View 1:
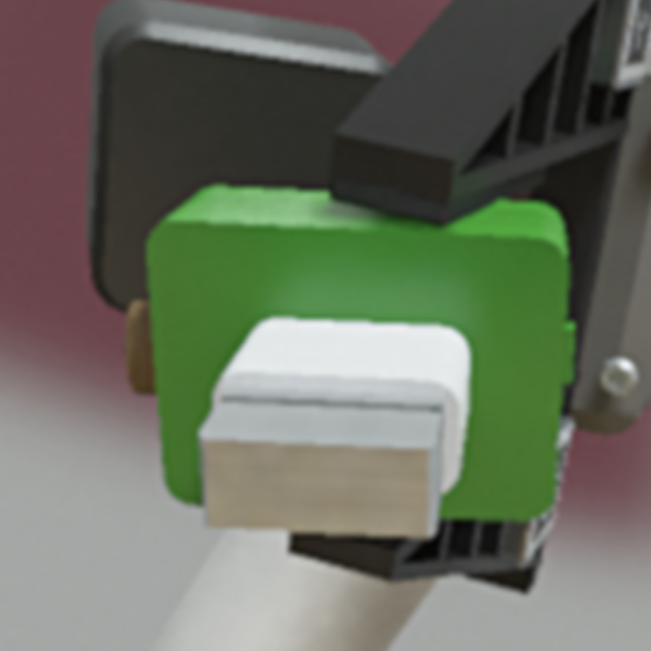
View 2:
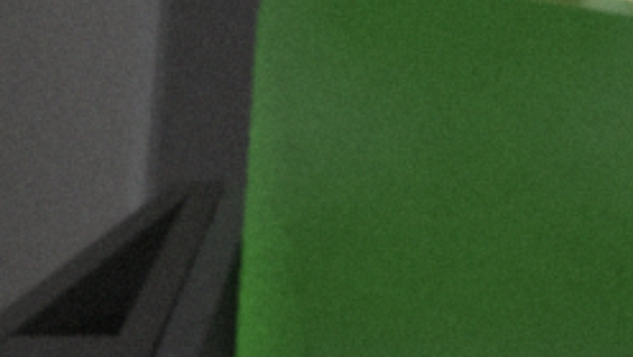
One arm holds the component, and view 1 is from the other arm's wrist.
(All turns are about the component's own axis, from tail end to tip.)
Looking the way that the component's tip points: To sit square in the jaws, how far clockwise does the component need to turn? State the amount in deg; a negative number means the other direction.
-7
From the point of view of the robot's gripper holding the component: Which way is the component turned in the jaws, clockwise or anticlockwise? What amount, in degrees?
clockwise, 7°
